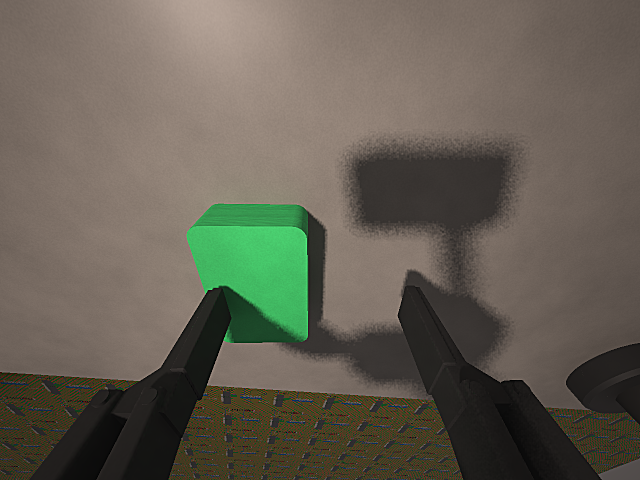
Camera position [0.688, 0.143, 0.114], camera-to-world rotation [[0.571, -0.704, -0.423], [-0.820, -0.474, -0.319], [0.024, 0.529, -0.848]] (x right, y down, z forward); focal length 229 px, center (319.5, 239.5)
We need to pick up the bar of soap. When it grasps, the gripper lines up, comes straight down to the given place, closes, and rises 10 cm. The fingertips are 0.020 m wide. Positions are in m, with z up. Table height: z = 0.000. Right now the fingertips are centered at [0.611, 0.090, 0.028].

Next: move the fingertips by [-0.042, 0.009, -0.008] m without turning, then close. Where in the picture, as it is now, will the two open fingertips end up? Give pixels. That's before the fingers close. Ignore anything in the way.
[191, 327] and [339, 324]

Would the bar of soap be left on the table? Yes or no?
No
